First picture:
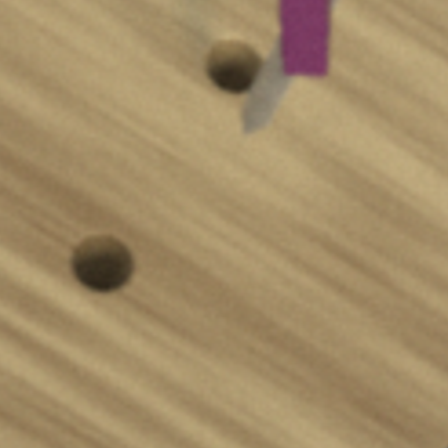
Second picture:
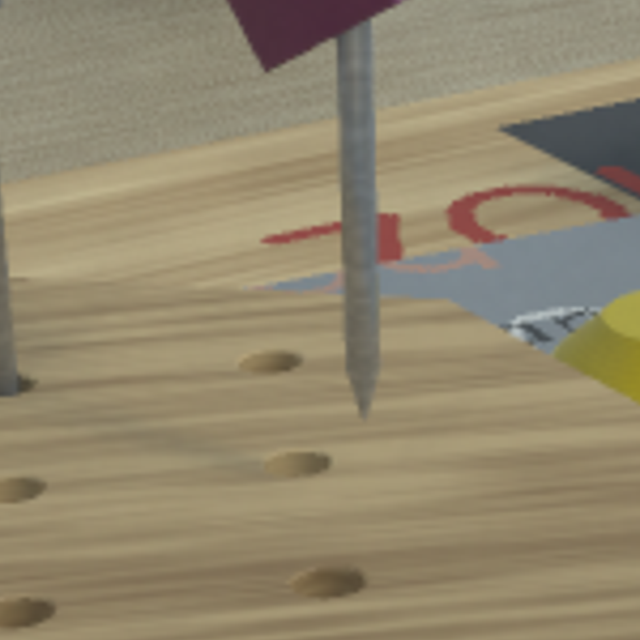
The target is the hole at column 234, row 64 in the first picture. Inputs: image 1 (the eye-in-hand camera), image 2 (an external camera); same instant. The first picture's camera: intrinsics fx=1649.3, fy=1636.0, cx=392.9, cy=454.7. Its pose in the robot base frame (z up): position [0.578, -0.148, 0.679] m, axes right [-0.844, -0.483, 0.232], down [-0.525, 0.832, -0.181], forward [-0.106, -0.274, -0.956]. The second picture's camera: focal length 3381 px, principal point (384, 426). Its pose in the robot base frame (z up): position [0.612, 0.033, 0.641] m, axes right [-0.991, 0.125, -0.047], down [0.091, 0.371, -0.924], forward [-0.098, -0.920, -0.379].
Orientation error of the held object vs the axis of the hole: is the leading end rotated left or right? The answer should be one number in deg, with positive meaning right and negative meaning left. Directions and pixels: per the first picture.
-3.2
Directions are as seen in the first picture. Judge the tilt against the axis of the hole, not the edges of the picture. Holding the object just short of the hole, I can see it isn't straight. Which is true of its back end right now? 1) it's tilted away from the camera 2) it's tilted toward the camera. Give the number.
1
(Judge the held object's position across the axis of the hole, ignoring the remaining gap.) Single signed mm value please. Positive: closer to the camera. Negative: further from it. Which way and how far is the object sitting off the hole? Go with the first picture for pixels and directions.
9
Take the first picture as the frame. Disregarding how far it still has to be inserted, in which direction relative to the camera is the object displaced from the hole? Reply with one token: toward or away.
toward
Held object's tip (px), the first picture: (245, 134)
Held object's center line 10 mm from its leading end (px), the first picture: (273, 81)
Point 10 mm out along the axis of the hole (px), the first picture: (251, 17)
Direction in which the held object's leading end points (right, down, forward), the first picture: [-0.31, 0.25, 0.92]
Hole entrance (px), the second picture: (297, 462)
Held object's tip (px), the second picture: (364, 419)
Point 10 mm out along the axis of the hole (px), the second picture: (290, 344)
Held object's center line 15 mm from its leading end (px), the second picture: (359, 226)
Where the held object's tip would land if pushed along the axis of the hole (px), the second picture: (368, 495)
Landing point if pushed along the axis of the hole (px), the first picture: (234, 160)
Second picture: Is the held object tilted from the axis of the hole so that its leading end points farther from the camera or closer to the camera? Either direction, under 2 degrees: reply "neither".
Closer
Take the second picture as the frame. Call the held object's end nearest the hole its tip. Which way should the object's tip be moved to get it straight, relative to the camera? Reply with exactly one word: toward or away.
away
